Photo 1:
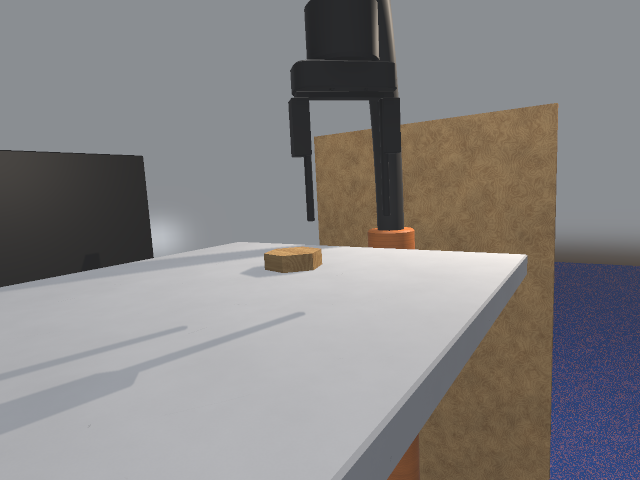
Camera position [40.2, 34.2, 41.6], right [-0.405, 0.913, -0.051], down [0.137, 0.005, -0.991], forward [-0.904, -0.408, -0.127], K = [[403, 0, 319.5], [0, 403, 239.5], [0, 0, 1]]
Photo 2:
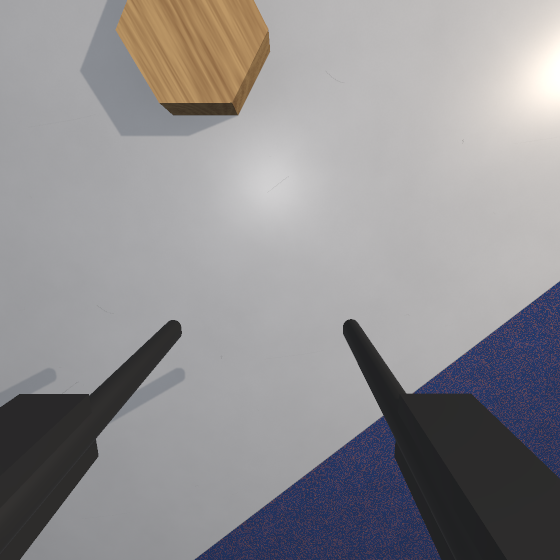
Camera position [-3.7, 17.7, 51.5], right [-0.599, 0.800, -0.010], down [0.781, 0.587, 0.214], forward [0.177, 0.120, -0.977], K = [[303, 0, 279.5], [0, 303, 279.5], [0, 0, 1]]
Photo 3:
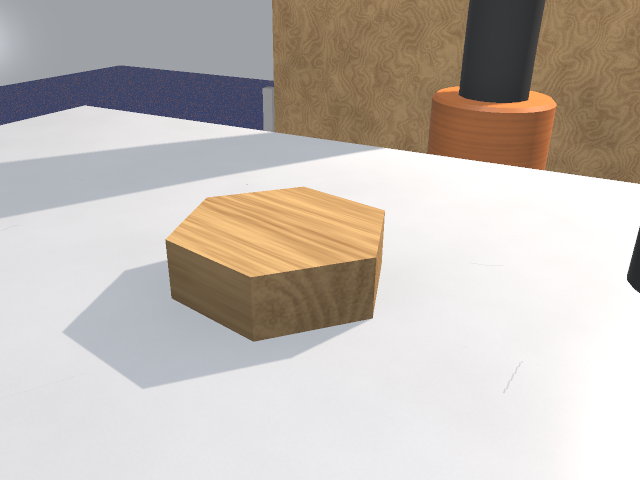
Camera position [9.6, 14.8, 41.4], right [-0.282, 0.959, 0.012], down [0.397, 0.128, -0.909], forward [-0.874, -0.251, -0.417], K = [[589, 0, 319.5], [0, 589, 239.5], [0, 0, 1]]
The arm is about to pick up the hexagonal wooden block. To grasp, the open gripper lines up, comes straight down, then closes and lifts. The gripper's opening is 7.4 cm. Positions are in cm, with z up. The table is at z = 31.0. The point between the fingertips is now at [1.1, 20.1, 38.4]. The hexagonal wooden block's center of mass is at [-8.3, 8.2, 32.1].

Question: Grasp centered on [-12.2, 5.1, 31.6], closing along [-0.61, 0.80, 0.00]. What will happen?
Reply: The fingers miss it, and close on air.
